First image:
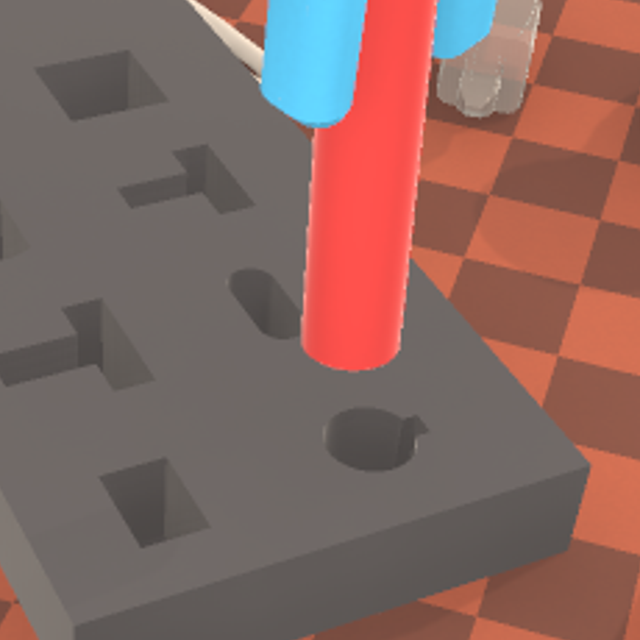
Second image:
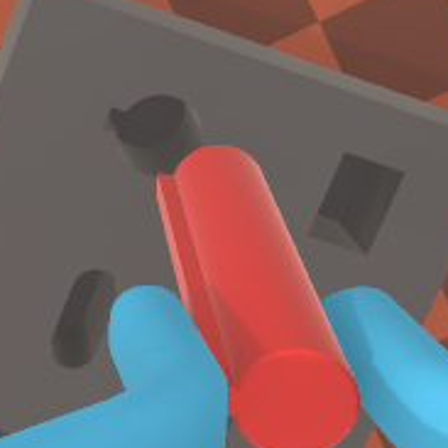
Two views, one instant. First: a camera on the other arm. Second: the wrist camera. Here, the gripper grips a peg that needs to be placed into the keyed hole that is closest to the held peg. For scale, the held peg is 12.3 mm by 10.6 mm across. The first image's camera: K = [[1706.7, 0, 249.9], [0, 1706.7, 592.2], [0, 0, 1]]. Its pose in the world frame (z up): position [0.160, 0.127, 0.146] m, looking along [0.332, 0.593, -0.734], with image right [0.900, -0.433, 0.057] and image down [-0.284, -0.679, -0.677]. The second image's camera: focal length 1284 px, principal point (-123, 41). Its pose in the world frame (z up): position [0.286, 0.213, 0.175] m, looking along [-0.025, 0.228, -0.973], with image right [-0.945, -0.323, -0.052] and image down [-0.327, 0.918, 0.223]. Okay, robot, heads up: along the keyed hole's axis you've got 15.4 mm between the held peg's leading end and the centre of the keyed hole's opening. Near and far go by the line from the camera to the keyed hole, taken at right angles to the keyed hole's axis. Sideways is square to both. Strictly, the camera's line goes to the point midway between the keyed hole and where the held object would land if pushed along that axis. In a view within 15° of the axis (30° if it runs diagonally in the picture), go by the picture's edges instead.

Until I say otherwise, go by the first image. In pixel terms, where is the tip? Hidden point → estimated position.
(350, 344)
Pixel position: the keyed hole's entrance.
(369, 439)
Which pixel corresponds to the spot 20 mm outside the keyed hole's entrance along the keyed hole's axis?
(390, 300)
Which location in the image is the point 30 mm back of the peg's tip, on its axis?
(372, 82)
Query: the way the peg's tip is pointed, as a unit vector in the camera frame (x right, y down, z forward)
[-0.03, 0.75, 0.67]
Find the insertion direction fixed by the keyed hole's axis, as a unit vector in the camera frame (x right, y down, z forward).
[-0.06, 0.68, 0.73]
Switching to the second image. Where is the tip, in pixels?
(217, 185)
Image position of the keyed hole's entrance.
(159, 136)
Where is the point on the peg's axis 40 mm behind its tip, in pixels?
(284, 372)
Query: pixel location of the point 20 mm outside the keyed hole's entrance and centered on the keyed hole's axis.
(188, 187)
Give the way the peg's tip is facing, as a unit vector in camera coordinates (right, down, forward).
[0.10, -0.30, 0.95]
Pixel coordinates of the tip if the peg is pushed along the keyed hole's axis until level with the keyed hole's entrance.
(192, 146)
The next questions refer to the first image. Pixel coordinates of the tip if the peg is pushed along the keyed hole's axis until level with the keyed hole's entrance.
(336, 450)
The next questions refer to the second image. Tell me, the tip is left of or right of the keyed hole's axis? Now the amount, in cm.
Right, 0.30 cm
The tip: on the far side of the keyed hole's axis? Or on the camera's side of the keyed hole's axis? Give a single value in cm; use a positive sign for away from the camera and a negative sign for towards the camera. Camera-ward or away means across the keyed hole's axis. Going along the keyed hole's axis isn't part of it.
0.33
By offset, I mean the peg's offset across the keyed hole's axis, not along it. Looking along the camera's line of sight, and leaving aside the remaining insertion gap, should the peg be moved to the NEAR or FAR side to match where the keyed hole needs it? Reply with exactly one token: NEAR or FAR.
NEAR
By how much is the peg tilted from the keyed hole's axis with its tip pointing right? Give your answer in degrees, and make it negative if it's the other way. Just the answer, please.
5.0
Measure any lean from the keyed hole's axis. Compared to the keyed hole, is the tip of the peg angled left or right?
Right.
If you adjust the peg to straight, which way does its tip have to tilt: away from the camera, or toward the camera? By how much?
Away from the camera, 2.7 degrees
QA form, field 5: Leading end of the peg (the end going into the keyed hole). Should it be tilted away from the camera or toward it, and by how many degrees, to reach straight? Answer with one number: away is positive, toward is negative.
2.7°
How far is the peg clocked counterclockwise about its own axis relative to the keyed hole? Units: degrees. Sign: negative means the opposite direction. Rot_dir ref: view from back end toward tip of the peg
18.9
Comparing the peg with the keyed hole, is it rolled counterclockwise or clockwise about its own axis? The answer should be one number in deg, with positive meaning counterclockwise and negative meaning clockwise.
18.9
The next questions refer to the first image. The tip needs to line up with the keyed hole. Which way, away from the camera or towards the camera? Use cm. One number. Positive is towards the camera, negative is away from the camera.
-0.26
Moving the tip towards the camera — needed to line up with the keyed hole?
No
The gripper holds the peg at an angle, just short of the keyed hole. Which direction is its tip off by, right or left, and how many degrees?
Right, 2.1 degrees
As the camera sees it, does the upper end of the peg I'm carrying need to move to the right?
Yes
